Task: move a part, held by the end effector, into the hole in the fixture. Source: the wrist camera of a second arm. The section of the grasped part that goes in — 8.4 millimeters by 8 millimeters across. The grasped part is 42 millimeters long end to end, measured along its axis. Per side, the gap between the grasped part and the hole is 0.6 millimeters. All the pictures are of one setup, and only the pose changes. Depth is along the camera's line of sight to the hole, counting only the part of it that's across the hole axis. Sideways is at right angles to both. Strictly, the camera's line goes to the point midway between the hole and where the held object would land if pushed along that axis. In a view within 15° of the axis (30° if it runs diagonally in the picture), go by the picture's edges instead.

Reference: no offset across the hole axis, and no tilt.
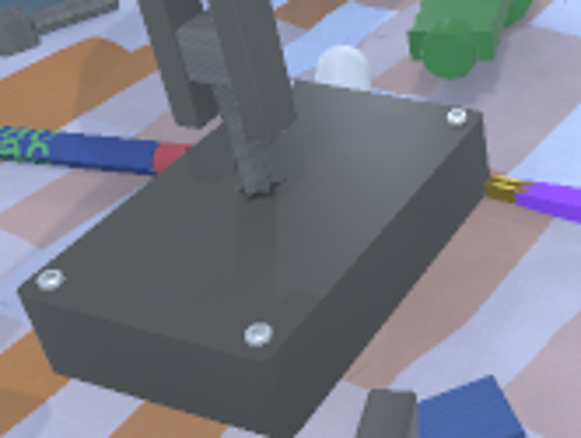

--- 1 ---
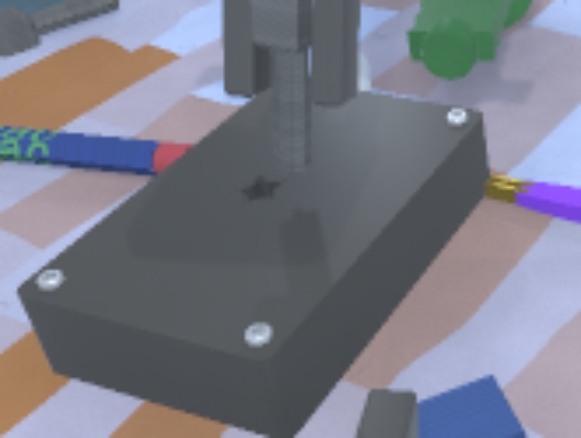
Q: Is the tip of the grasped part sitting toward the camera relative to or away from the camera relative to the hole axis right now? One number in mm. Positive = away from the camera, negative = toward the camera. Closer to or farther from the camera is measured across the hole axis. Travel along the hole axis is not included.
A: -4
